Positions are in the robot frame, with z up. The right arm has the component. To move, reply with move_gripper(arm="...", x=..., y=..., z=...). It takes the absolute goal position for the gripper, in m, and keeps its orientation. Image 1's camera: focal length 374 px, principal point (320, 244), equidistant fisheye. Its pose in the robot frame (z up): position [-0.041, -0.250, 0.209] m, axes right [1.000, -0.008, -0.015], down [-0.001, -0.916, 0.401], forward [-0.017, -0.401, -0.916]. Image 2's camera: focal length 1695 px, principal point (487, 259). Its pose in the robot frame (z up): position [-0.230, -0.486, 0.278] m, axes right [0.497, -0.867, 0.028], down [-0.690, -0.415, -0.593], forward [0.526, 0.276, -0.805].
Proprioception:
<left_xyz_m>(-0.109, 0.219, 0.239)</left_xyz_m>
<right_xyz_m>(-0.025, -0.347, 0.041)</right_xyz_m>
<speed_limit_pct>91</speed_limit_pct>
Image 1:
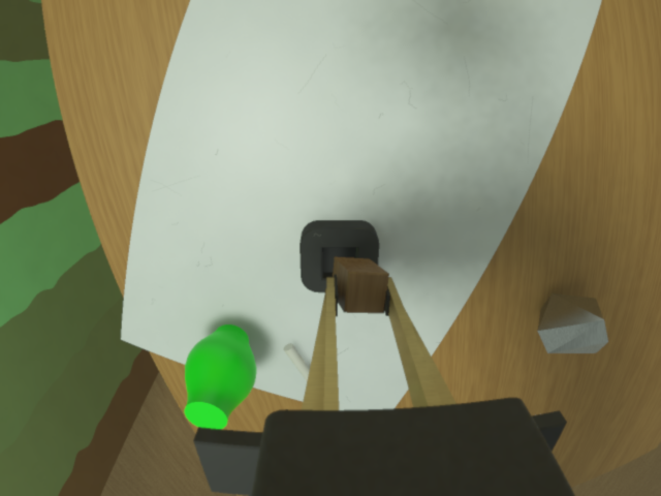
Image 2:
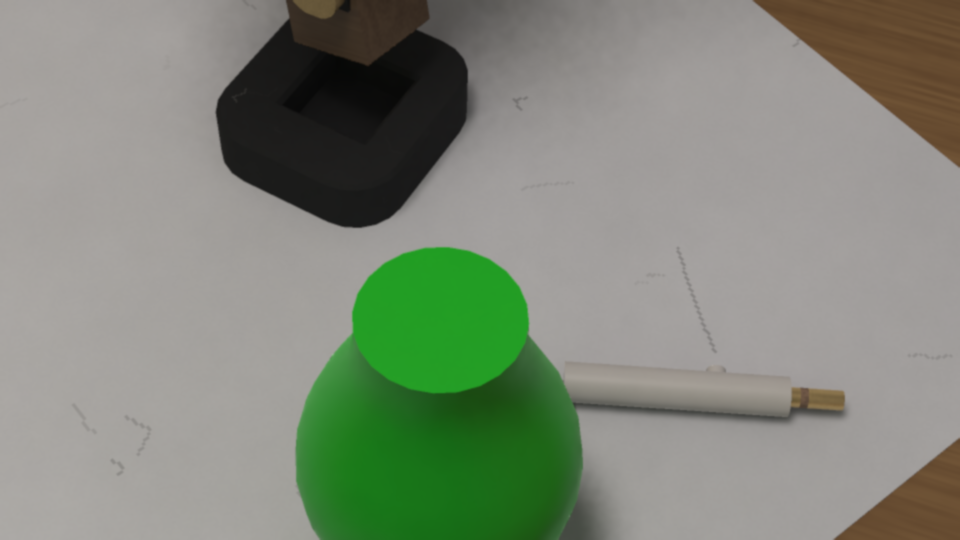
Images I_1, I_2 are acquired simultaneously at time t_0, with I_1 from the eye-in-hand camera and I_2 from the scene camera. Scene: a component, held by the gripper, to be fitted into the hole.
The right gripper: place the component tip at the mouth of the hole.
move_gripper(arm="right", x=-0.030, y=-0.346, z=0.029)
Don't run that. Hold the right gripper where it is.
move_gripper(arm="right", x=-0.025, y=-0.347, z=0.041)
